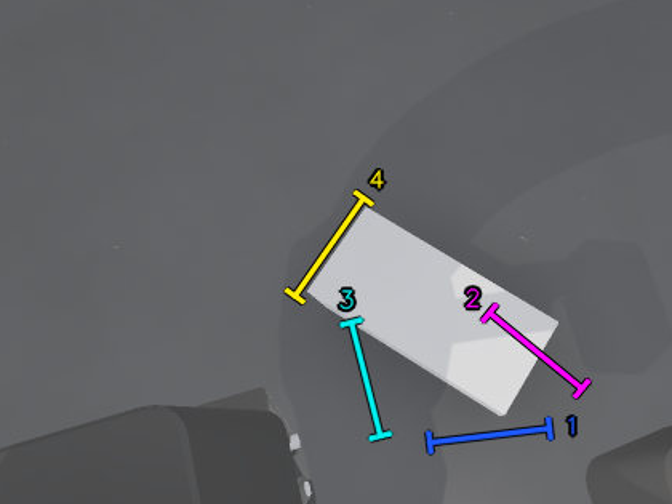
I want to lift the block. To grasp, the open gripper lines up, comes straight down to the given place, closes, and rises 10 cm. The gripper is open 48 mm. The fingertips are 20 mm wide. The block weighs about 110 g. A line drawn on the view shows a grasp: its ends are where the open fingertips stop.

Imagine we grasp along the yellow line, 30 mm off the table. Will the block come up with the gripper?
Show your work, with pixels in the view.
Open fingertips: (294, 296) and (363, 198)
Way in: clear.
The fingers overlap it by 5 mm from their tips.
Width at the pads: 40 mm
Once gripped, the pads press on it head-on.
Weight: about 110 g
Center of mass: (434, 314), 43 mm horizontally from the middle of where it's gripped
The pads can hold that.
Answer: Yes.
